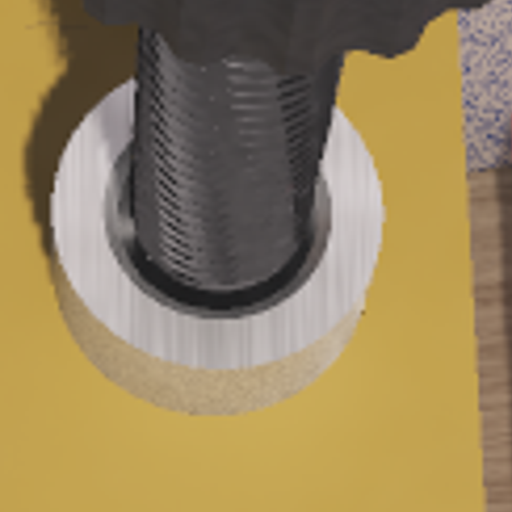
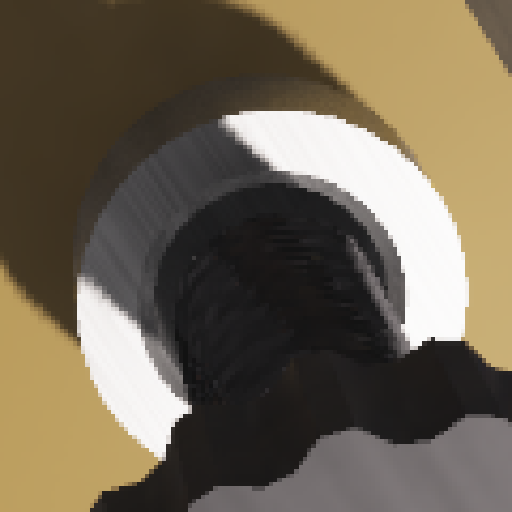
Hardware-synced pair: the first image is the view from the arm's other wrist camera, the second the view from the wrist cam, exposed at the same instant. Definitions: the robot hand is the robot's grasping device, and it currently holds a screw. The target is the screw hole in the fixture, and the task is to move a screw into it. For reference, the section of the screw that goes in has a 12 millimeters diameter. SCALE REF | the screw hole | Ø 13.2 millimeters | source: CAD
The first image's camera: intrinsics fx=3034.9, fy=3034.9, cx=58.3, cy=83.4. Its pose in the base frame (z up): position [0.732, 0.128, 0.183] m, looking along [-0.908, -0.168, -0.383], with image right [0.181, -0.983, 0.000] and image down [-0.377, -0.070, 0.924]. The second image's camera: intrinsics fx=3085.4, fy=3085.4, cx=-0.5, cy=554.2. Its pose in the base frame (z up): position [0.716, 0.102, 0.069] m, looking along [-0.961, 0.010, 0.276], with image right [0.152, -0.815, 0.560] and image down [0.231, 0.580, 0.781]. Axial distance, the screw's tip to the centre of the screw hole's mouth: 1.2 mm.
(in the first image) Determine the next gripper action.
It's lined up and straight, so push it straight in.
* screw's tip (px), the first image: (219, 209)
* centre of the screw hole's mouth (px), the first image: (217, 210)
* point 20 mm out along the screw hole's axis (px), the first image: (233, 94)
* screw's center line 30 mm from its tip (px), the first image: (244, 25)
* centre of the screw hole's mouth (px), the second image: (272, 303)
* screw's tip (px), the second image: (277, 313)
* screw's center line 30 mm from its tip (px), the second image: (333, 481)
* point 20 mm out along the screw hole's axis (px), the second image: (306, 405)
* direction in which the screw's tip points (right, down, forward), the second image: [0.00, -0.33, 0.94]
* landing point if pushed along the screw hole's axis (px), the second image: (276, 308)
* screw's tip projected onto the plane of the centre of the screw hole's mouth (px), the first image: (218, 215)
